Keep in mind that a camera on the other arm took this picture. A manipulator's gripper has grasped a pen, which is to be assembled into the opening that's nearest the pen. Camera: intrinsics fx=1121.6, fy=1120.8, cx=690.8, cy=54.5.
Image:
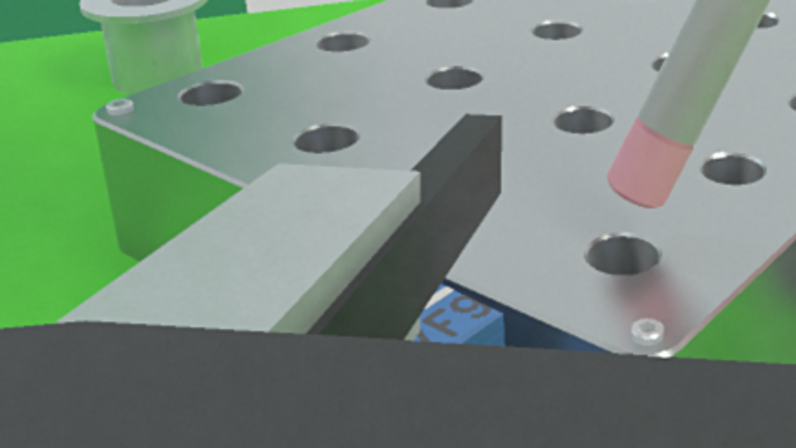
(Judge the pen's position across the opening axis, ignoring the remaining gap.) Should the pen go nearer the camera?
Yes
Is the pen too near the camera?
No
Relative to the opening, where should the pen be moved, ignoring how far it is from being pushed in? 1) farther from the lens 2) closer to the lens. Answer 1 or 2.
2
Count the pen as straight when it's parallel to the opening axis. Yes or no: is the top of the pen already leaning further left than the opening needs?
no
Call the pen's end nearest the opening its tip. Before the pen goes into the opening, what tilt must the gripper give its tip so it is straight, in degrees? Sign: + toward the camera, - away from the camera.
-9°
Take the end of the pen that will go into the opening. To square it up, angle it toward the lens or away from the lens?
Away from the lens
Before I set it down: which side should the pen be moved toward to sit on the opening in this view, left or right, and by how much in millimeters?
Left, 1.7 millimeters
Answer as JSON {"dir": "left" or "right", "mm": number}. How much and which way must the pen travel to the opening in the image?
{"dir": "left", "mm": 1.7}
